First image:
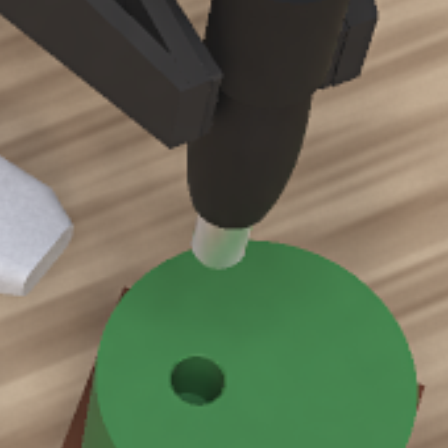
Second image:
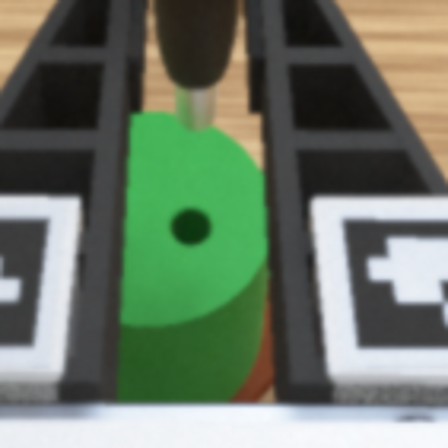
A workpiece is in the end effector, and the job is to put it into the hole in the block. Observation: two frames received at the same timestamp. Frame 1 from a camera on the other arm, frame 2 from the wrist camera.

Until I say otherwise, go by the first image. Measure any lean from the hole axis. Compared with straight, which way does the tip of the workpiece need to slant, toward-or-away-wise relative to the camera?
Away from the camera
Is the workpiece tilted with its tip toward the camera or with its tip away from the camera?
It's tilted 3.1° with its tip toward the camera.
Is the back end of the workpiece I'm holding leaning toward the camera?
No.
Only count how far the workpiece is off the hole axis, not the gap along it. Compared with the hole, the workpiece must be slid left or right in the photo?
Right
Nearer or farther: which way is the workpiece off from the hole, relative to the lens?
Farther
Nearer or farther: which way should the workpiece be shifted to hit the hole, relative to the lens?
Nearer
